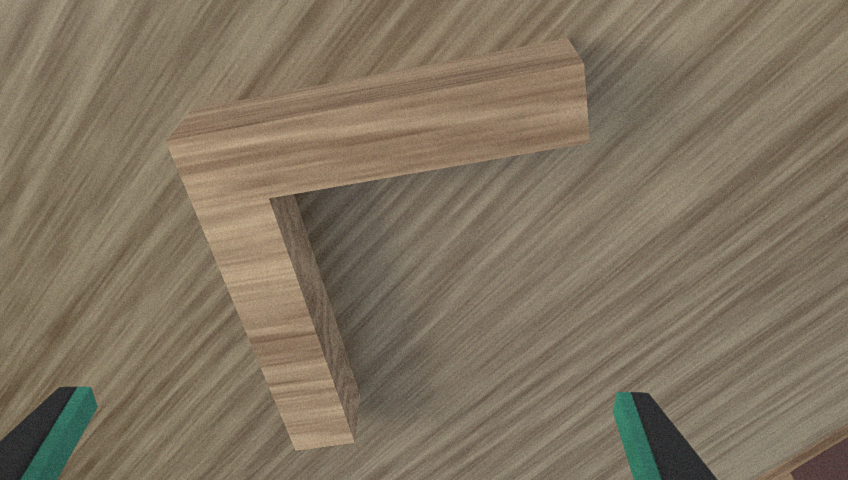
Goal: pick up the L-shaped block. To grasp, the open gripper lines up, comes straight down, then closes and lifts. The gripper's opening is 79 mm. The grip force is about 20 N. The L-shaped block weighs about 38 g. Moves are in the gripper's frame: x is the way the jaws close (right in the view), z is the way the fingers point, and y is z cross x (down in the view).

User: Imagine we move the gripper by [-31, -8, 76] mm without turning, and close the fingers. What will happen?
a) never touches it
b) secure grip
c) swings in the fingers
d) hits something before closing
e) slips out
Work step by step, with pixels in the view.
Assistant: Open fingertips: [86, 143] and [415, 146]
Their height above the table: 10 mm
Way in: a finger hits the L-shaped block at [422, 155].
Answer: d

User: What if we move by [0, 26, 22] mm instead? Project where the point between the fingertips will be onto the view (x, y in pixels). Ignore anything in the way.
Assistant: [370, 415]

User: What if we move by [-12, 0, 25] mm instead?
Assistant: [302, 299]

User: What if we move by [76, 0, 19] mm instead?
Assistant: [794, 325]
